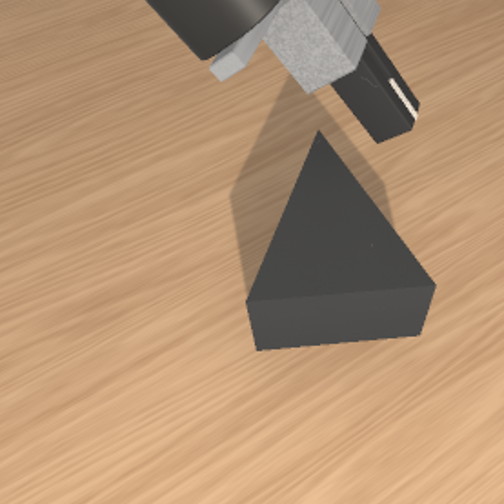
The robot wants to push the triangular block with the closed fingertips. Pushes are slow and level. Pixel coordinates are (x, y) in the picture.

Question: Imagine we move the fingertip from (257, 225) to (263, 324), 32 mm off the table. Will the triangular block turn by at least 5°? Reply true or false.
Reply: true

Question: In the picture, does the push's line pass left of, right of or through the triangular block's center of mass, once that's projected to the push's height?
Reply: Left of it

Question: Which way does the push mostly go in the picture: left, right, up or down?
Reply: down
